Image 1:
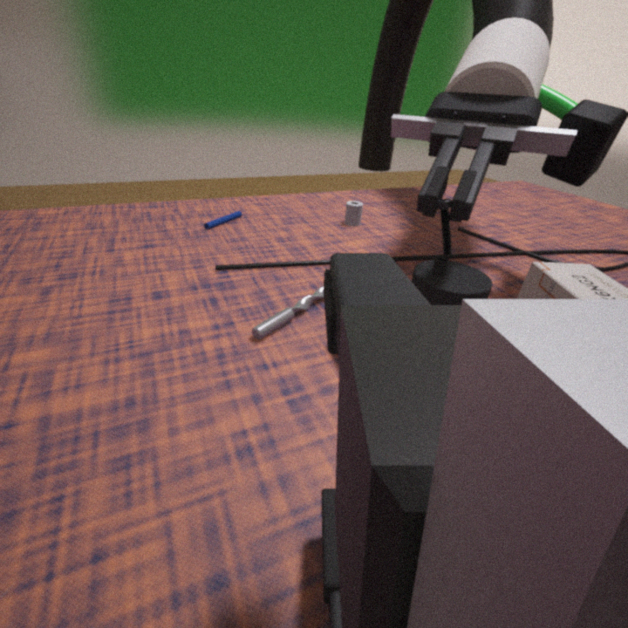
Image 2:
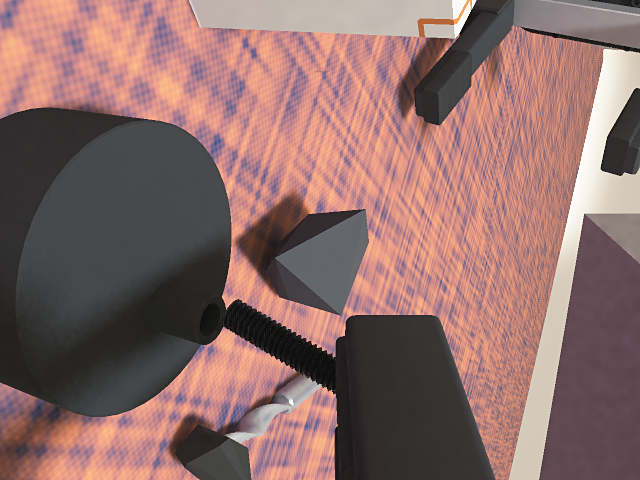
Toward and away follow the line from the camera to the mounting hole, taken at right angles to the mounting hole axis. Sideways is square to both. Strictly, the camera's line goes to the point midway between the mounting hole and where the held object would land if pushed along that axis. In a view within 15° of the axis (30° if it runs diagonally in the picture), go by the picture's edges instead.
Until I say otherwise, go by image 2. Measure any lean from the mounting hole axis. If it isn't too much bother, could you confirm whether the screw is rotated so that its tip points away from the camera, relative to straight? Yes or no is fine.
No

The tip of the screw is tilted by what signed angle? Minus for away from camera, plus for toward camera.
+10°

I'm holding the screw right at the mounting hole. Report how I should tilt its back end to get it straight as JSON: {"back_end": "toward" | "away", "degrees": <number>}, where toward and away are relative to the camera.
{"back_end": "toward", "degrees": 10}

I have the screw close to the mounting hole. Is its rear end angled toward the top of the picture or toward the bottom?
Bottom

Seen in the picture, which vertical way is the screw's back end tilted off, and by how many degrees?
Down, 14°

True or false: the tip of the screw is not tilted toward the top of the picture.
False

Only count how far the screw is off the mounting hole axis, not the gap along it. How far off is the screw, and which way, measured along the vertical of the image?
2 mm toward the top

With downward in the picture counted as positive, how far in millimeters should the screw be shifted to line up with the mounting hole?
+2 mm

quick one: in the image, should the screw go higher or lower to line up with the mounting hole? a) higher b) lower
b

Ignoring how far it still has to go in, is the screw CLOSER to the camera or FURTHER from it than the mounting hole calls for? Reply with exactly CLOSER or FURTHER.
CLOSER

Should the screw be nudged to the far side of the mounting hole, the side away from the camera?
Yes
